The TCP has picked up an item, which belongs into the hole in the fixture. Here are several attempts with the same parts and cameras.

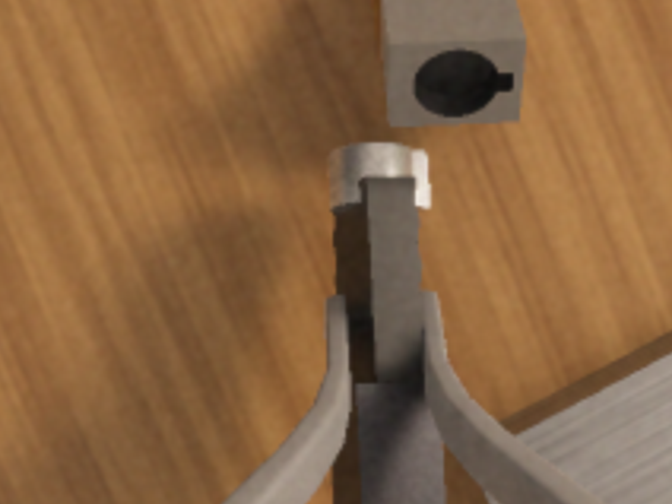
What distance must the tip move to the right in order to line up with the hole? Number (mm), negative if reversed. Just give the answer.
14.1
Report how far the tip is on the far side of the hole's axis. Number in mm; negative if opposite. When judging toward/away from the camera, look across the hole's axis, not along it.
6.4
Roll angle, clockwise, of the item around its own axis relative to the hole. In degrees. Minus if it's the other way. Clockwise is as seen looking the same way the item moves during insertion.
17.0
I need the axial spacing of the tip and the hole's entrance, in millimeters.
5.7 mm

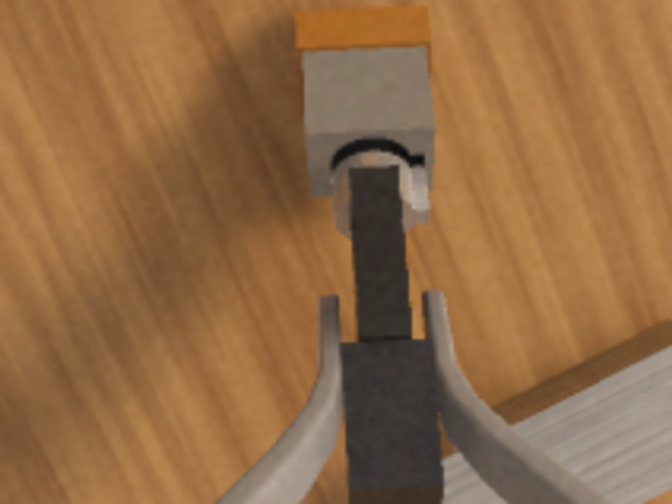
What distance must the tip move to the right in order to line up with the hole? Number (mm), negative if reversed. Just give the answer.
0.0
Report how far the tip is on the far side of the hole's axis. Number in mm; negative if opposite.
0.0
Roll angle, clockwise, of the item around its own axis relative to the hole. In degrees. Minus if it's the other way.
0.0
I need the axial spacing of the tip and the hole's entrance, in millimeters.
2.4 mm

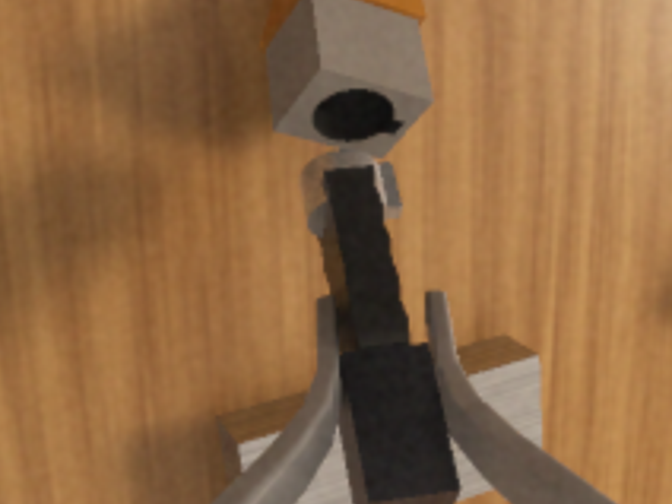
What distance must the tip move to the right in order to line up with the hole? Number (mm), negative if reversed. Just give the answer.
3.5
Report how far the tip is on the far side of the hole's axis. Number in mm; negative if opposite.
5.1
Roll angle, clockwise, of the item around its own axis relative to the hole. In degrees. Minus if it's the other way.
-25.1
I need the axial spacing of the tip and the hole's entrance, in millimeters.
6.8 mm

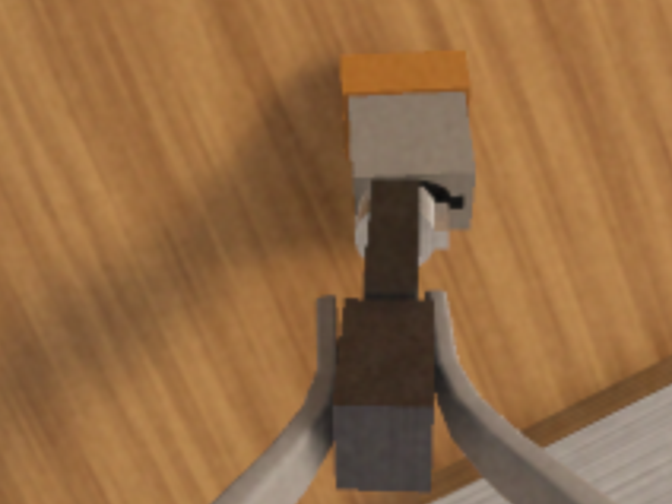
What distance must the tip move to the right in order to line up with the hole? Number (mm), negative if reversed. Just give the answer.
3.0
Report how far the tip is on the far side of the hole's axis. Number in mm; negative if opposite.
-3.9
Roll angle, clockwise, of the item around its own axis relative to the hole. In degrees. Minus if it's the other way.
0.0
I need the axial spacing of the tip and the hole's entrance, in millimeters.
3.9 mm

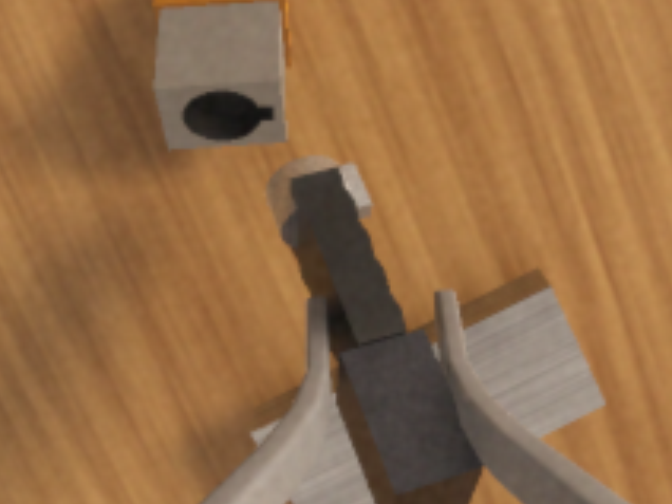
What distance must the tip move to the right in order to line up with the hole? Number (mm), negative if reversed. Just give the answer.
-12.9
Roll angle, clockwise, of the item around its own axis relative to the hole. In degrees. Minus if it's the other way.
4.5
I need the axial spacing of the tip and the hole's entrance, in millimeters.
13.3 mm

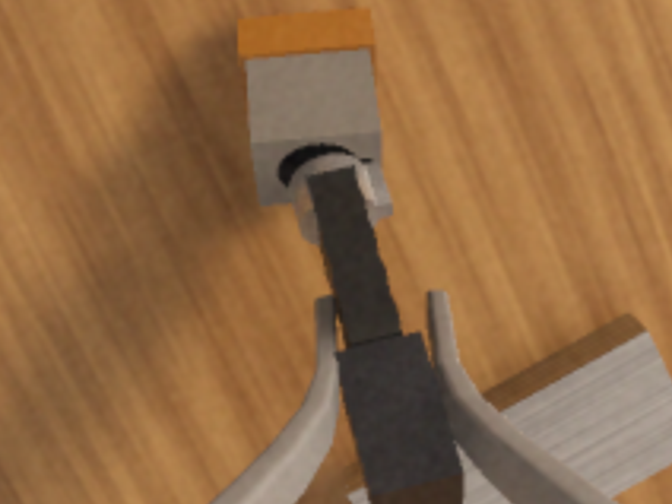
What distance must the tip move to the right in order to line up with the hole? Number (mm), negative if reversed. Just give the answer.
-1.3
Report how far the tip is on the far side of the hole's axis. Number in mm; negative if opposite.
1.0
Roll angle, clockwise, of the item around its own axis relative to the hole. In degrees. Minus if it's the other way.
-3.3
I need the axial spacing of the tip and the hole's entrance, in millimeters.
1.2 mm

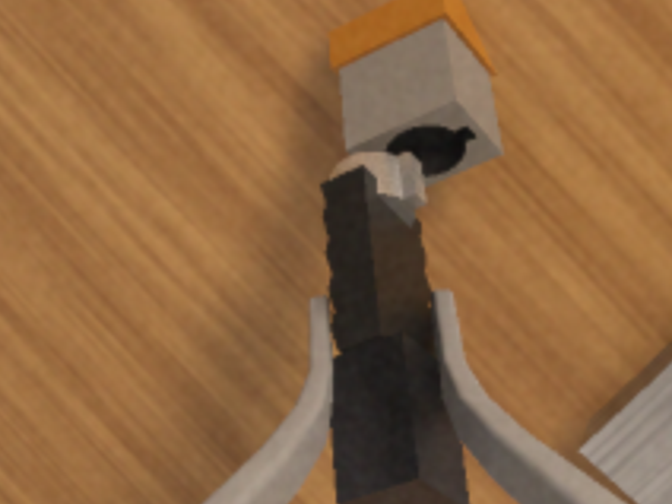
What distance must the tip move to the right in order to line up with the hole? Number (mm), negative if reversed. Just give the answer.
9.3
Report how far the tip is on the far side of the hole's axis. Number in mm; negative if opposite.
0.4
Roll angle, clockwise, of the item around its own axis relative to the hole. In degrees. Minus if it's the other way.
0.9
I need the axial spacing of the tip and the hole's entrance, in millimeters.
3.4 mm

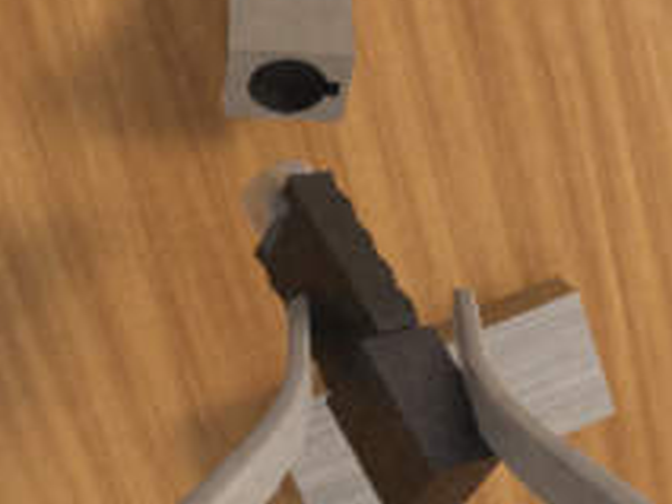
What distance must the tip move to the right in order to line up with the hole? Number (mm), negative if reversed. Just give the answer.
2.0
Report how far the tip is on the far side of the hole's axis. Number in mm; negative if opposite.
5.0
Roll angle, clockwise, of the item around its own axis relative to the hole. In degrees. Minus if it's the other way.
14.2
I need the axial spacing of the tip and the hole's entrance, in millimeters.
17.1 mm
